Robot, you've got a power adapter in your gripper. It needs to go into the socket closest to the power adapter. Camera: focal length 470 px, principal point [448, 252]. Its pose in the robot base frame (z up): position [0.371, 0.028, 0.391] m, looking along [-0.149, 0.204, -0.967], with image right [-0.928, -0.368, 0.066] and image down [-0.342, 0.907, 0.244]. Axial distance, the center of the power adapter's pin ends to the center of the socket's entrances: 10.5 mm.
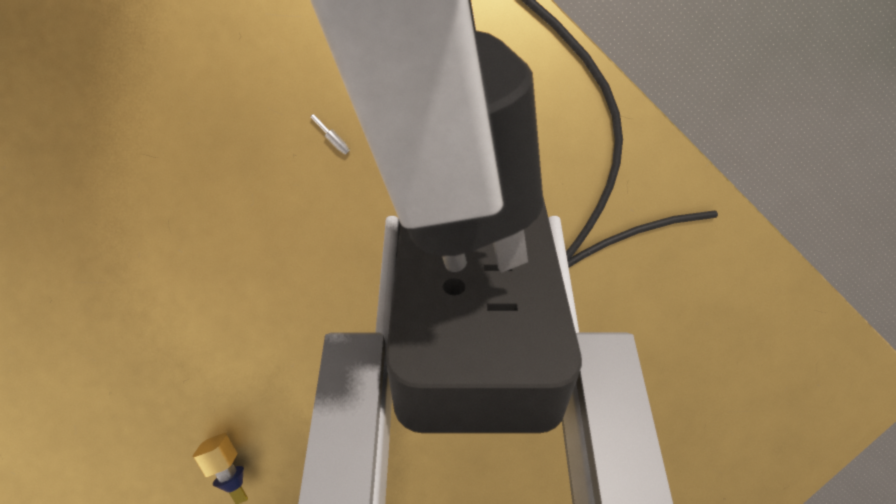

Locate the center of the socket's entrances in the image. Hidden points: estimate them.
[478, 286]
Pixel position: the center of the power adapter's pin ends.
[480, 255]
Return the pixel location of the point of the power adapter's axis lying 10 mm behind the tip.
[473, 224]
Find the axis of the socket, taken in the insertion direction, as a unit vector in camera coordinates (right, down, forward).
[0.00, 0.72, 0.69]
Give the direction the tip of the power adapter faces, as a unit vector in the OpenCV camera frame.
[0.21, 0.65, 0.73]
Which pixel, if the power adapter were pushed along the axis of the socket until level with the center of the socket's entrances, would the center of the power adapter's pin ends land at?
[478, 286]
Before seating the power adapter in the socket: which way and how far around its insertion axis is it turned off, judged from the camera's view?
counterclockwise 18.0°
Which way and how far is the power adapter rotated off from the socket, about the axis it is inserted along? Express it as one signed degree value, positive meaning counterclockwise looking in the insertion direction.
+18.0°
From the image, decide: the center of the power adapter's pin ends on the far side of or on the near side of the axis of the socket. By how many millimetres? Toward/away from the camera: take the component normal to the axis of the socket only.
0.0 mm
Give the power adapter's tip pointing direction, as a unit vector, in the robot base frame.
[-0.53, 0.66, -0.53]
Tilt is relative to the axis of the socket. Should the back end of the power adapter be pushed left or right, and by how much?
Right, 11.6°
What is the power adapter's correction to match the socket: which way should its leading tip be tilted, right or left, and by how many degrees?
Left, 11.6 degrees
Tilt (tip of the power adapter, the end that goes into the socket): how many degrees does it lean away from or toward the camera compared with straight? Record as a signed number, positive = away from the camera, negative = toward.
5.4°
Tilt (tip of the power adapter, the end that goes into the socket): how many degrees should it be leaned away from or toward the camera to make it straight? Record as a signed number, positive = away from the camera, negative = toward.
-5.4°
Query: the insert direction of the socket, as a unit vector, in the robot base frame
[-0.35, 0.79, -0.50]
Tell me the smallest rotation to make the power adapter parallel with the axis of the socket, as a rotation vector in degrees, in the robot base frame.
[5, -4, -11]
